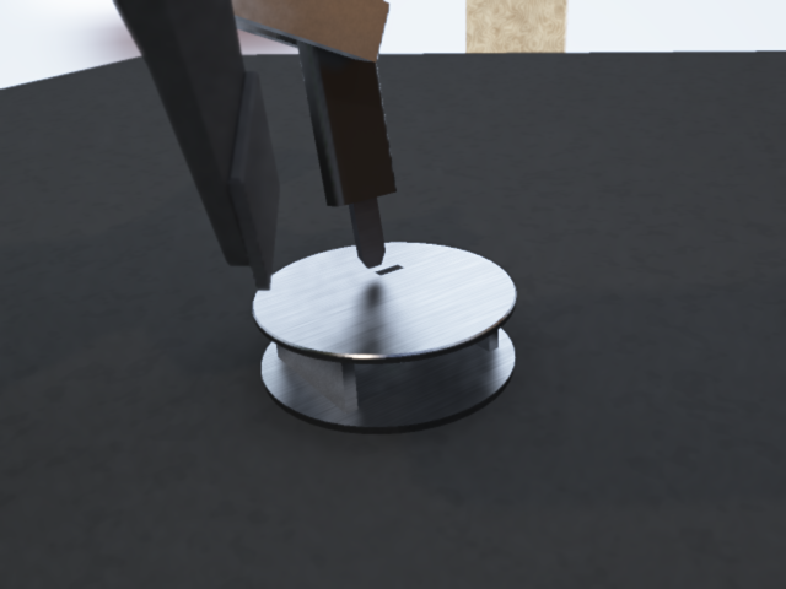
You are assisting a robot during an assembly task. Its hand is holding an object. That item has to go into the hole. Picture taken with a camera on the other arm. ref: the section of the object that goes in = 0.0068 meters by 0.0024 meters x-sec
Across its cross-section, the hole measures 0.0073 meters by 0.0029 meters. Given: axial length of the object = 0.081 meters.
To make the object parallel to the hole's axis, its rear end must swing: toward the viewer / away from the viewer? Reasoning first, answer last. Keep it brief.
If it were straight, the object would be seen about 67° from end-on
It's seen about 77° from end-on
Its rear end leans 77 - 67 = 10° away from the viewer, so its tip points toward the viewer
=> Toward
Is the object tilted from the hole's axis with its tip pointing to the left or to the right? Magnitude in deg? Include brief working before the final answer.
Tip at (374, 266)
30 mm back along its center line: (352, 143)
If it were straight, that would be at (366, 145)
The difference has a component of 13.5 px to the left
At about 4.33 px/mm, that's 13.5 / 4.33 = 3.1 mm
Its rear end leans asin(3.1 / 30) = 6° that way, so its tip points to the right
=> Right, 6°
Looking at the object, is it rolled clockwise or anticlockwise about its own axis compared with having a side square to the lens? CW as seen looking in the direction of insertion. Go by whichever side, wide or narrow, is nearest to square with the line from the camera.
Anticlockwise
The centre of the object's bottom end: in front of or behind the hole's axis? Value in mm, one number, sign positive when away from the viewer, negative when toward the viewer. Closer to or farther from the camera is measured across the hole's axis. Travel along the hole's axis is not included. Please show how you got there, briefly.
Tip at (374, 266), hole at (389, 270)
Gap along the axis ≈ 2.2 mm
Pushed straight in, it lands at (374, 274)
Its miss has a component of 3.9 px toward the viewer
Scale that way ≈ 1.61 px/mm
Offset = 3.9 / 1.61 = 2.4 mm
=> -2.4
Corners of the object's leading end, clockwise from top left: (366, 268), (378, 264), (381, 264), (369, 268)
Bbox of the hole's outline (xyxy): [374, 264, 404, 275]
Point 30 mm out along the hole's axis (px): (382, 151)
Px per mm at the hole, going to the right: 4.0
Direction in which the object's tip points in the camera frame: [0.16, 0.95, 0.27]
